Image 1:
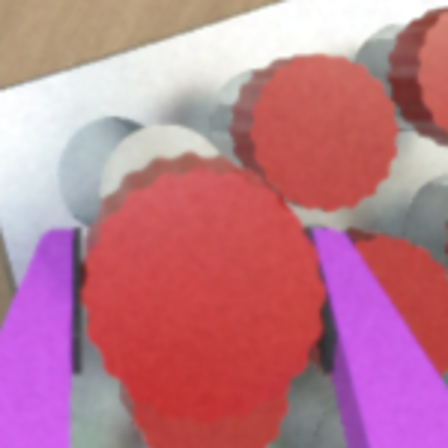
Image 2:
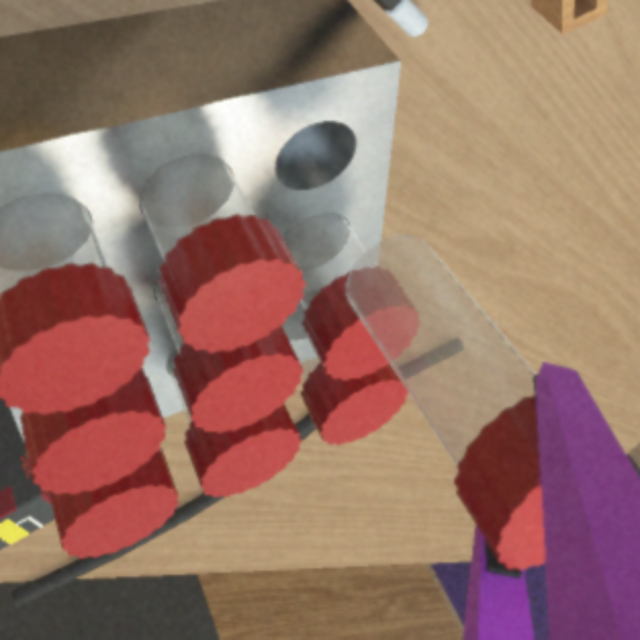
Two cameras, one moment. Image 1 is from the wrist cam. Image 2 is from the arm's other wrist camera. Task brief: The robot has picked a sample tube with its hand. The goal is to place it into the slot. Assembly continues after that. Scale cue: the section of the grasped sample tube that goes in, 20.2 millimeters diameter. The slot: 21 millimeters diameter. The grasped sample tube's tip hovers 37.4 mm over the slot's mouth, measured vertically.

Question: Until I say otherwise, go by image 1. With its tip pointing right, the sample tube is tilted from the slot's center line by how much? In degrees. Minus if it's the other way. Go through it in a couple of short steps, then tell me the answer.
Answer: Tip at (165, 190)
50 mm back along its center line: (193, 266)
If it were straight, that would be at (259, 229)
The difference has a component of 65.0 px left
At about 8.49 px/mm, that's 65.0 / 8.49 = 7.7 mm
Its rear end leans asin(7.7 / 50) = 9° that way, so its tip points right
So: 9
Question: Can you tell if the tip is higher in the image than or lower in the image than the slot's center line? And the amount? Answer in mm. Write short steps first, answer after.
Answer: Tip at (165, 190), slot at (113, 174)
Gap along the axis ≈ 37.4 mm
Pushed straight in, it lands at (122, 172)
Its miss has a component of 1.9 px toward the top of the picture
Scale that way ≈ 5.59 px/mm
Offset = 1.9 / 5.59 = 0.3 mm
So: Higher, 0.3 mm
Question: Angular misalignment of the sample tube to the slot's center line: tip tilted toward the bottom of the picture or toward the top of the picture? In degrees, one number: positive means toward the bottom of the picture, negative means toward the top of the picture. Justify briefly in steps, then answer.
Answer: Tip at (165, 190)
50 mm back along its center line: (193, 266)
If it were straight, that would be at (259, 229)
The difference has a component of 36.6 px toward the bottom of the picture
At about 9.22 px/mm, that's 36.6 / 9.22 = 4.0 mm
Its rear end leans asin(4.0 / 50) = 5° that way, so its tip points toward the top of the picture
So: -5
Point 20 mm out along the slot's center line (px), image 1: (133, 183)
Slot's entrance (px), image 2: (316, 156)
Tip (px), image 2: (388, 272)
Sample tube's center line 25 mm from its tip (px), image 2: (447, 351)
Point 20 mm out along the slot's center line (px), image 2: (353, 212)
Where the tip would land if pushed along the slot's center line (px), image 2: (315, 161)
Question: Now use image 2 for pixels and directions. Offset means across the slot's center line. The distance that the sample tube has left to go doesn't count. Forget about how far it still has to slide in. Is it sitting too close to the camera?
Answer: No
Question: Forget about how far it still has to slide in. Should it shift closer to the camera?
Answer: Yes
